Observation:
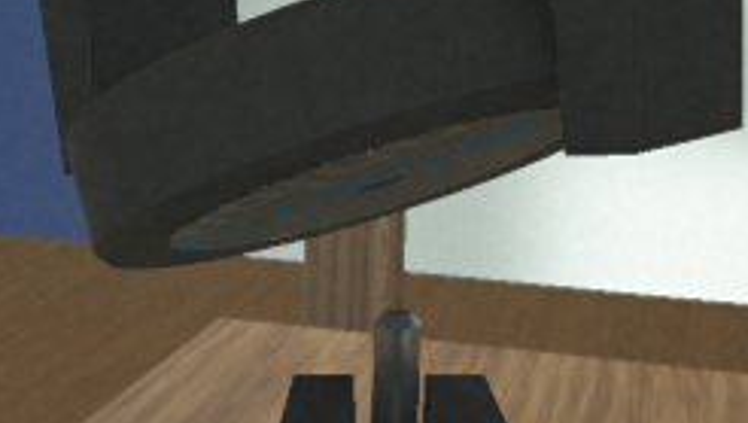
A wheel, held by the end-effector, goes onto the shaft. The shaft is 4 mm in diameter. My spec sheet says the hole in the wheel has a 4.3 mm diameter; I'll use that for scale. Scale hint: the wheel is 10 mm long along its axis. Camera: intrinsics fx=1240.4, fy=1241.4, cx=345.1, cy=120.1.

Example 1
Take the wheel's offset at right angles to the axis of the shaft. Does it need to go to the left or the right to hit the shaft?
right

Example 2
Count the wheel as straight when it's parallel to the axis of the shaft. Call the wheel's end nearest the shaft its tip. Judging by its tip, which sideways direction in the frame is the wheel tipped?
Right

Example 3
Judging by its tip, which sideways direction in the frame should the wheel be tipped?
Left

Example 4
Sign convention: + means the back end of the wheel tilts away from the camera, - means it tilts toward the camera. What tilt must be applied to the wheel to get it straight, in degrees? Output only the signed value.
-19
